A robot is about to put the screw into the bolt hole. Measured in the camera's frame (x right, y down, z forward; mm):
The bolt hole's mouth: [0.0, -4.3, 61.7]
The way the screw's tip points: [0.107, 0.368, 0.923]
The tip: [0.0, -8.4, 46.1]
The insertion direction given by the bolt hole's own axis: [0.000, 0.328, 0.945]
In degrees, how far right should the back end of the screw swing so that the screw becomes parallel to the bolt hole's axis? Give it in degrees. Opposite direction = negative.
6

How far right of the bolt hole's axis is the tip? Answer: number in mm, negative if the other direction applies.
0

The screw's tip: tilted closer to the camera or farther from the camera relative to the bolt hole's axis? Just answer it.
closer

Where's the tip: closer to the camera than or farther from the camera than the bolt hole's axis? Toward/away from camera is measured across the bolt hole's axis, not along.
closer
